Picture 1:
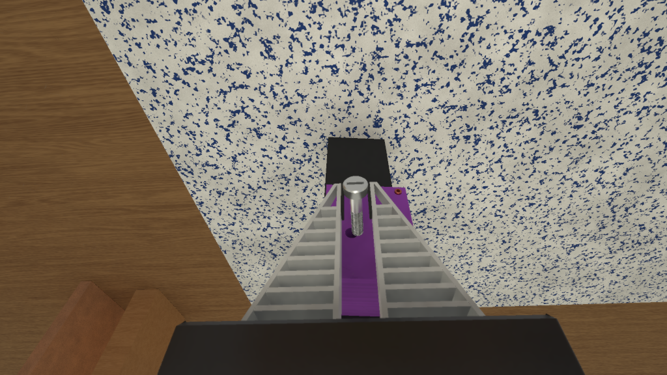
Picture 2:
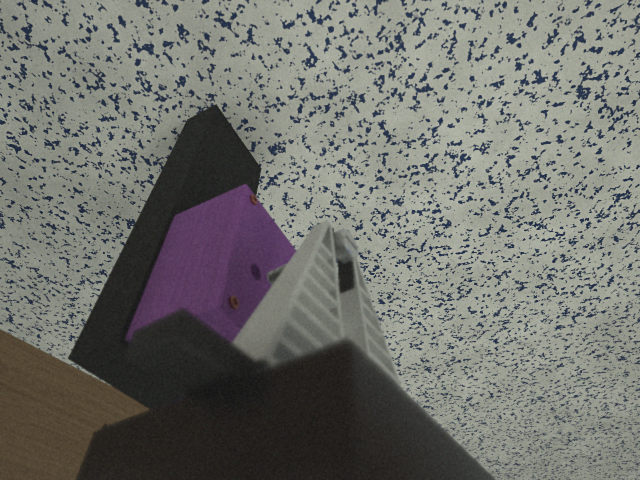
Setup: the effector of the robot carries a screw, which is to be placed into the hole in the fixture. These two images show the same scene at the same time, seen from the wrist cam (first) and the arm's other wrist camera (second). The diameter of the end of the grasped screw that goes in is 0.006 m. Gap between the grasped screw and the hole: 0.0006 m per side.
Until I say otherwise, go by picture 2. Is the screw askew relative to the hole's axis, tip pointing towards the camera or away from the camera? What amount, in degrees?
Away, 4°
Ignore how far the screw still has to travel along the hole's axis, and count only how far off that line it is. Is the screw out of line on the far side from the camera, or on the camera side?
On the camera side, 1.0 mm.
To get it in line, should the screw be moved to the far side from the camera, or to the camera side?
To the far side from the camera, 1.0 mm.
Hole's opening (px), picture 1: (351, 232)
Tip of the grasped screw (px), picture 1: (357, 231)
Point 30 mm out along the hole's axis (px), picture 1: (355, 193)
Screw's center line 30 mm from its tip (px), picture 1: (355, 190)
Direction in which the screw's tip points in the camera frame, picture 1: [0.07, 0.74, 0.67]
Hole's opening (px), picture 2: (255, 272)
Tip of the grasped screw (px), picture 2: (271, 279)
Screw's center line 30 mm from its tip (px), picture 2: (340, 247)
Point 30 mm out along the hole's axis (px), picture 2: (326, 246)
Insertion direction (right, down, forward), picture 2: [-0.89, 0.33, 0.32]
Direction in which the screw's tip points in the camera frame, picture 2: [-0.83, 0.40, 0.38]
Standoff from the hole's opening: 5.7 mm
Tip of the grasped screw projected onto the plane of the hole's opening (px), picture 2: (258, 283)
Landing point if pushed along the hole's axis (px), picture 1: (356, 238)
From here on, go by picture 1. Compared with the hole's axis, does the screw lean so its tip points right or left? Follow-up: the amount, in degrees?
Right, 6°
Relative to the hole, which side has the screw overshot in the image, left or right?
Right
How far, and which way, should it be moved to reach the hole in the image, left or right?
3.2 mm left
